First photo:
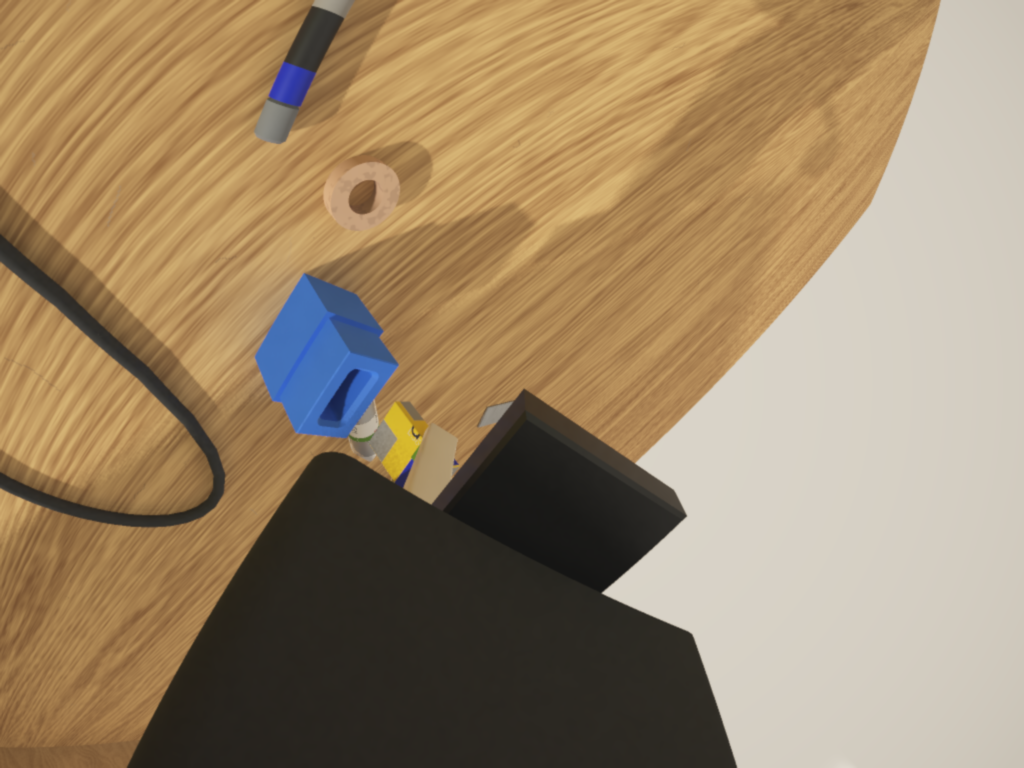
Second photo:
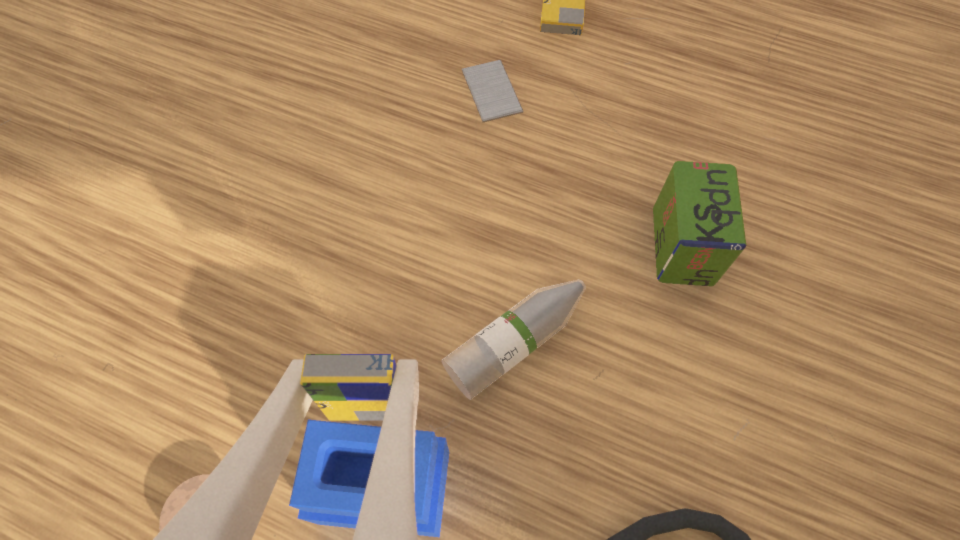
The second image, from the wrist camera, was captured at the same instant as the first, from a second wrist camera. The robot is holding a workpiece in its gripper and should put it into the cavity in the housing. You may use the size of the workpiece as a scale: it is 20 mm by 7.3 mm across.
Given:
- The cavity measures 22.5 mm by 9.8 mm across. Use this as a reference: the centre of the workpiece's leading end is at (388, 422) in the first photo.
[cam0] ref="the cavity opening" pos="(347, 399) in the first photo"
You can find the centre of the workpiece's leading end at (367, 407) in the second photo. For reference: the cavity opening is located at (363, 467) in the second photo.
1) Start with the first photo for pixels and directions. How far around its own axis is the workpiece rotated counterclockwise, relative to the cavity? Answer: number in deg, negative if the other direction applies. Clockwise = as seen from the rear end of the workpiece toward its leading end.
6
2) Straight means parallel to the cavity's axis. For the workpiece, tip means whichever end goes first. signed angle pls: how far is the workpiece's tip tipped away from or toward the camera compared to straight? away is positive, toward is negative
-2°
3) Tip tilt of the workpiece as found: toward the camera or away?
As found, the tip is tilted 2° toward the camera.
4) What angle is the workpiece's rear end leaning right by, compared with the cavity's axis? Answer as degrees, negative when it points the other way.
1
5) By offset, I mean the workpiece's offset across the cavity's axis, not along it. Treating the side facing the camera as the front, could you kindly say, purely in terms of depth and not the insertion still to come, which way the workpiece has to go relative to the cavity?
Toward the front
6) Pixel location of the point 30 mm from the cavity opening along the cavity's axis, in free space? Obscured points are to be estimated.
(390, 468)
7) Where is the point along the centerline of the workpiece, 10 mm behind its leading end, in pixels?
(403, 443)
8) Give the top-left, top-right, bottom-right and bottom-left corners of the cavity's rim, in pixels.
(354, 371), (376, 376), (341, 425), (319, 422)
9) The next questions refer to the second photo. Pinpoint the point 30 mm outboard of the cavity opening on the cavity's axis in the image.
(339, 446)
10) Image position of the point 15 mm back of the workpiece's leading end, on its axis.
(358, 389)
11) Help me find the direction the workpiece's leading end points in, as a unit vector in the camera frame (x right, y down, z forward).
[0.00, 0.48, 0.88]
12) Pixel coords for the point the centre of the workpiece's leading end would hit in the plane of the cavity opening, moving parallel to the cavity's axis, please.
(372, 414)
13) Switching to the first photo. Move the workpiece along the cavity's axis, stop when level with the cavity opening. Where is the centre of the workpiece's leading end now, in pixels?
(377, 405)
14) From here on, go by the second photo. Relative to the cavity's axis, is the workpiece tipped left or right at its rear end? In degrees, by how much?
0°
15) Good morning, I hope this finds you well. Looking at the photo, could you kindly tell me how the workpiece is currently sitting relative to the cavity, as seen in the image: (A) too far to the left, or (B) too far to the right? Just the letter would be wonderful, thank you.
B
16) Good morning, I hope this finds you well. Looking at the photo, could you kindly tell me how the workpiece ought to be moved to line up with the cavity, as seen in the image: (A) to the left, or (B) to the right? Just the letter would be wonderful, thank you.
A
